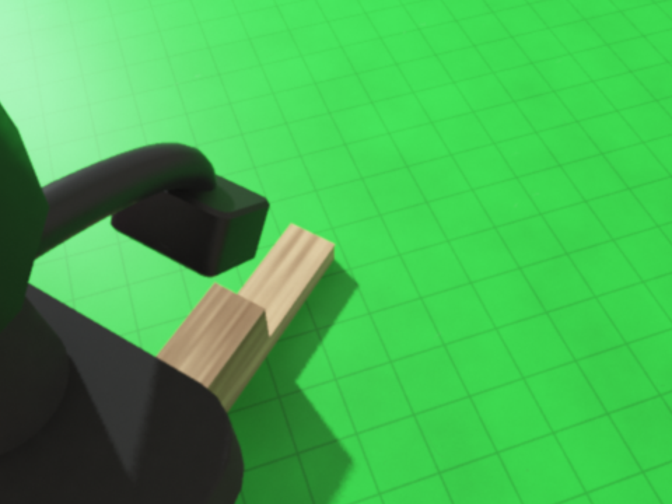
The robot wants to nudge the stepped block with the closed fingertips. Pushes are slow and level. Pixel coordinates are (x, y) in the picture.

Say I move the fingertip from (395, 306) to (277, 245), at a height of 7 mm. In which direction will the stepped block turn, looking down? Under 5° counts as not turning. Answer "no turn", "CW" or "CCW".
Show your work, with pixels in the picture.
In the picture, it goes mostly left.
The center of mass is at (234, 335). Projected to the push's height, it's at (237, 344).
The push's line passes above the center of mass.
Pushing left, above the center of mass, turns it counterclockwise.
Answer: CCW
